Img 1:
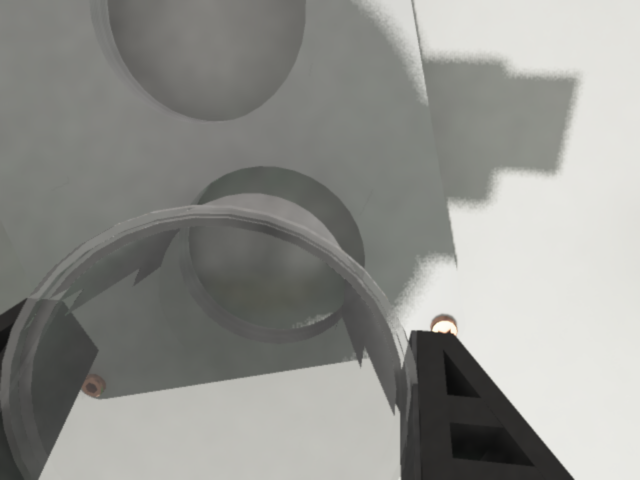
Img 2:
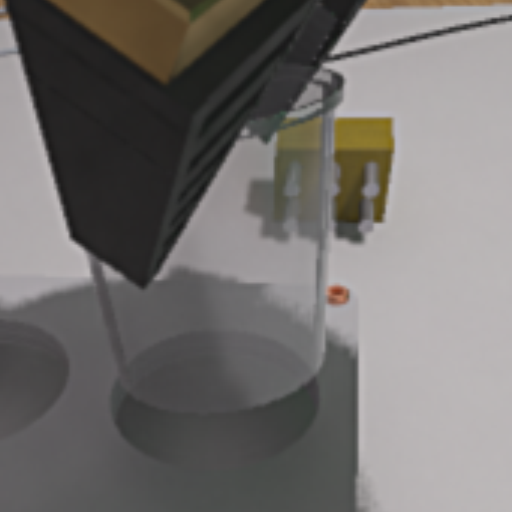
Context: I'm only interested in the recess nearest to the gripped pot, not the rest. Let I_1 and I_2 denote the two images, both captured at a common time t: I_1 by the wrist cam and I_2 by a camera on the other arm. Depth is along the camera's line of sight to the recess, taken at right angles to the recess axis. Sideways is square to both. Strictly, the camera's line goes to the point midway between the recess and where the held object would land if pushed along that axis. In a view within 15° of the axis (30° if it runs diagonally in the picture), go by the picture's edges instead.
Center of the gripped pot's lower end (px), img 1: x=253, y=289
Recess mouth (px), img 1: x=269, y=260
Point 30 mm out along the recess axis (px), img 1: x=237, y=318
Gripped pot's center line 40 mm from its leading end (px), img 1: x=226, y=374
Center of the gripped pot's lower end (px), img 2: x=219, y=356
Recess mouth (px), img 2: x=213, y=393
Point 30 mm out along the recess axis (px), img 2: x=208, y=277
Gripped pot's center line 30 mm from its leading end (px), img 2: x=204, y=214
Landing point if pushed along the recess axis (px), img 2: x=220, y=399
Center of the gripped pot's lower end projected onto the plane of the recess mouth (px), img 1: x=264, y=268

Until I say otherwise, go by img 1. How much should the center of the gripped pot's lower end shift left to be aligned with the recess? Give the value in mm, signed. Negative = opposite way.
-0.2

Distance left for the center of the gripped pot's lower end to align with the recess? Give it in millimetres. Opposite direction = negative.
-0.2

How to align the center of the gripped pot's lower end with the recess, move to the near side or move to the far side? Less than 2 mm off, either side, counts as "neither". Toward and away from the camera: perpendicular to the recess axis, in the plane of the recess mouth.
Near side

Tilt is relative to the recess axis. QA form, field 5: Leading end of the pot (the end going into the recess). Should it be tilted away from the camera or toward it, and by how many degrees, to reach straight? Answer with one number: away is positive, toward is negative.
-10.3°

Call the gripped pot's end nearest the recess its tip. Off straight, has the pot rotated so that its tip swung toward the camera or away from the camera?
Away from the camera

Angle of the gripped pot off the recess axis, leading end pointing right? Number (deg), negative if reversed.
-3.6

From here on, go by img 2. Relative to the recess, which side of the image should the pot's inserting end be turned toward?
Left

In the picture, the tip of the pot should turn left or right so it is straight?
left

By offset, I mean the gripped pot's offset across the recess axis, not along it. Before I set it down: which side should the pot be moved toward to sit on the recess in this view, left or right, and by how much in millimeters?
Left, 1.5 millimeters

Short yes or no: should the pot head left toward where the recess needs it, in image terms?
Yes

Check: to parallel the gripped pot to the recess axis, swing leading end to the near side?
No

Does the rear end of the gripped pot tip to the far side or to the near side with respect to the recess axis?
Far side
